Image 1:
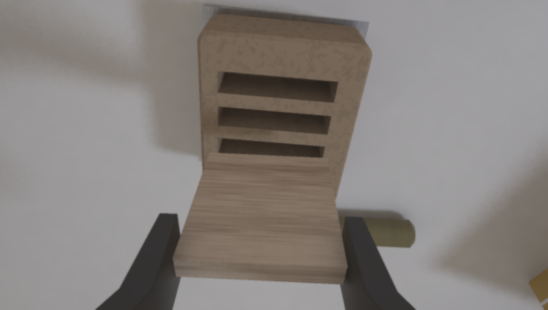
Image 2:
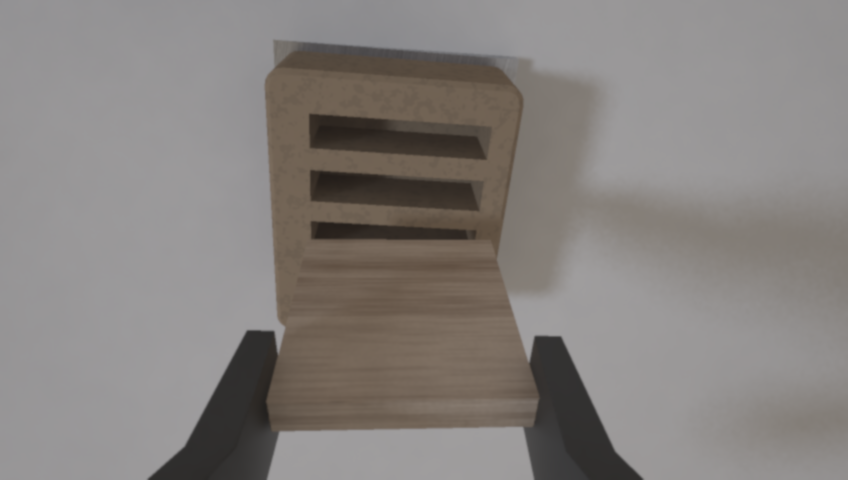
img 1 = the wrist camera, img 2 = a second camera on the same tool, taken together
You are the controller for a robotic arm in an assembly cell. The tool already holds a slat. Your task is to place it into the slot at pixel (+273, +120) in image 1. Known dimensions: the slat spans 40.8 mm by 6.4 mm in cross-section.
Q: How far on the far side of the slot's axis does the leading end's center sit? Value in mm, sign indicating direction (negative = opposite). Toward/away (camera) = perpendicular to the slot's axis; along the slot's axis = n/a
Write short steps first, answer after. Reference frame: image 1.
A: Image 1: leading end at [268, 162], slot at [273, 120]
Image 2: leading end at [399, 251], slot at [393, 239]
Let g be the gap along the axis, d the offset away from image 1's camera, and s the offset to the right in image 1
s ≈ -1.4 mm
In image 1 it looks 14.7 mm out along the axis: 0.49 g + 0.87 d + 0.01 s = 14.7
In image 2 it looks 2.6 mm out along the axis: 0.48 g - 0.88 d = 2.6
Solving: g = 17.9 mm, d = 6.8 mm
Answer: +6.8

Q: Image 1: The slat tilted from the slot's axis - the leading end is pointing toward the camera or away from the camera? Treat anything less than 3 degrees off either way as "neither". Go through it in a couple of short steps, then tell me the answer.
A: If it were straight, the slat would be seen about 36° from end-on
It's seen about 34° from end-on
Its back end leans 36 - 34 = 2° toward the camera, so its leading end points away from the camera
Answer: neither

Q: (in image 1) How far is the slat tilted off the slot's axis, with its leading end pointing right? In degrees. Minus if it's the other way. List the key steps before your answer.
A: Leading end at [268, 162]
30 mm back along its center line: [263, 222]
If it were straight, that would be at [264, 225]
The difference has a component of 1.4 px left
At about 3.58 px/mm, that's 1.4 / 3.58 = 0.4 mm
Its back end leans asin(0.4 / 30) = 1° that way, so its leading end points right
Answer: +1

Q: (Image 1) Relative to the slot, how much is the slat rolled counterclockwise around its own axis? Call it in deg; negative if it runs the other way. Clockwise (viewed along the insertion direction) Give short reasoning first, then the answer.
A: Across its leading end, its midline runs from [210, 160] to [326, 165]
Matched to the slot, that would run from [209, 157] to [325, 167]
So it's rolled about 3° counterclockwise
Answer: +3
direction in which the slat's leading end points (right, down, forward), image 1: [0.03, -0.54, 0.84]
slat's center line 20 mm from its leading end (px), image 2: [401, 306]
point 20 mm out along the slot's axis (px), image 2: [393, 281]
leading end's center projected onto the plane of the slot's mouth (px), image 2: [399, 216]
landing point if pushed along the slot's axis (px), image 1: [269, 135]

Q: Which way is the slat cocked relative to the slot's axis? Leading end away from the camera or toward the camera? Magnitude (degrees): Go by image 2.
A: toward, 2 degrees

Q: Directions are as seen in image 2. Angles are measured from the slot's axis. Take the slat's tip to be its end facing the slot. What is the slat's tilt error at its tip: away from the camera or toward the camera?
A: The tip is off by 2° toward the camera.

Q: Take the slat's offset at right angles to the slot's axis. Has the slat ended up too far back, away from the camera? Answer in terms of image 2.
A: No

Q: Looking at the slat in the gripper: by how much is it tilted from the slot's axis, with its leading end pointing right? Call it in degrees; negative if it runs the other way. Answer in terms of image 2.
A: -1
